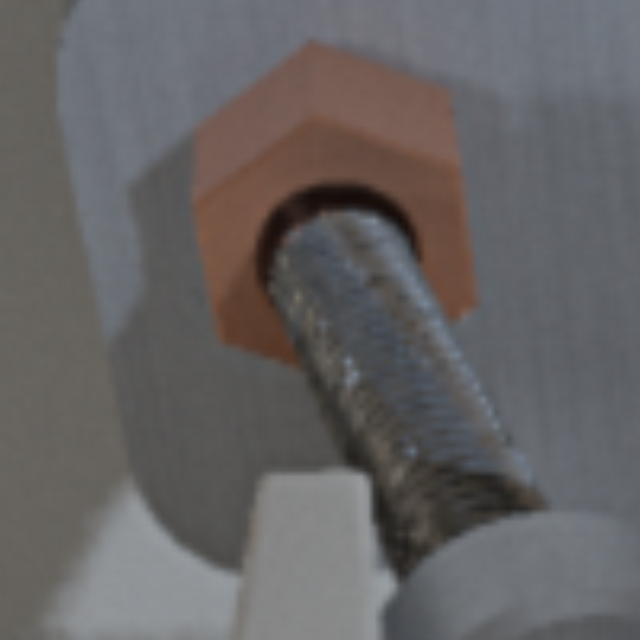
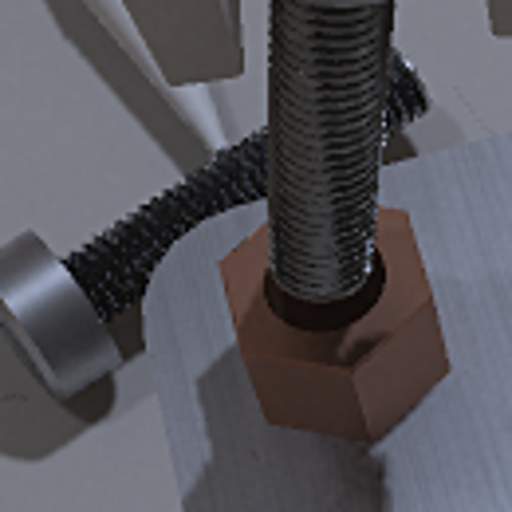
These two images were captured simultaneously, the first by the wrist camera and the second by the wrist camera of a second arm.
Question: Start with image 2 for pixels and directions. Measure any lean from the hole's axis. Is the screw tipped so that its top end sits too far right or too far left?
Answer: right

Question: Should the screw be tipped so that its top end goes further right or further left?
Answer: left
